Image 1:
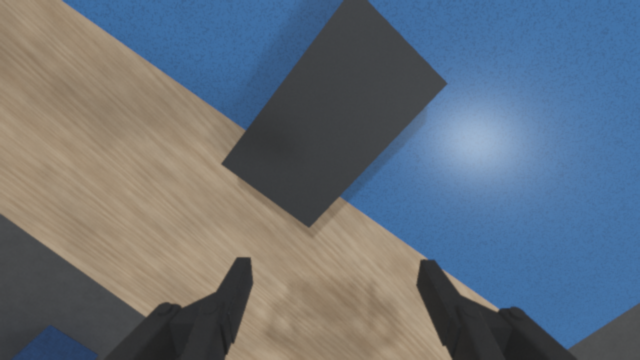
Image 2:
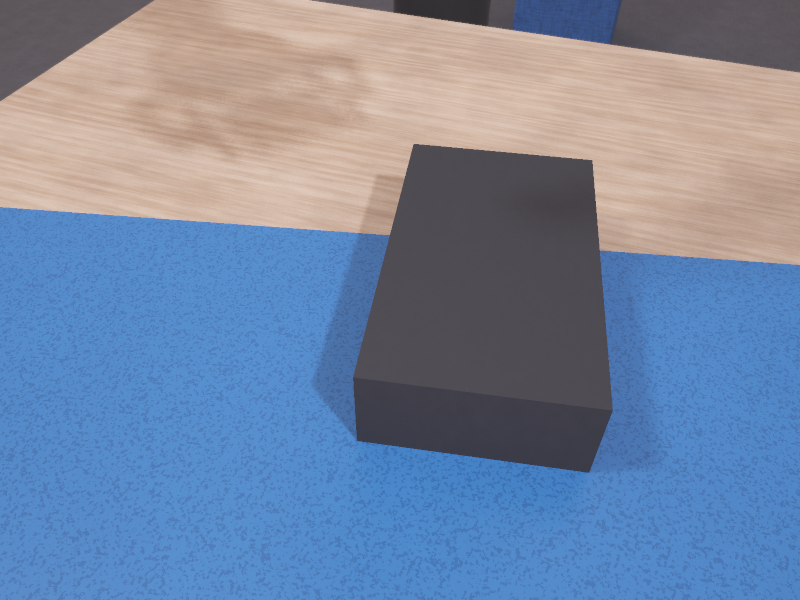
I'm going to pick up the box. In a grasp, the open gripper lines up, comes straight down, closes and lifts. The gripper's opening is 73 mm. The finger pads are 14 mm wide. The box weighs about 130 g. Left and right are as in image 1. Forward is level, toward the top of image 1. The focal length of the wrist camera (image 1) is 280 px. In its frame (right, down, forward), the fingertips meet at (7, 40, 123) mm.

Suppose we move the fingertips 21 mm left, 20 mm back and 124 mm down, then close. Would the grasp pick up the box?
No.

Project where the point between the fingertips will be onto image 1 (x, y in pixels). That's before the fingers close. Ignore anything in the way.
(304, 195)

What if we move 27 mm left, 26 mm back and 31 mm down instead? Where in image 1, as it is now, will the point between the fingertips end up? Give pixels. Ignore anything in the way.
(285, 272)

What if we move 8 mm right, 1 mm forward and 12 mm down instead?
(351, 253)

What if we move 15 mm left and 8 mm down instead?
(302, 259)

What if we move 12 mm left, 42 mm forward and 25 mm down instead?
(308, 163)
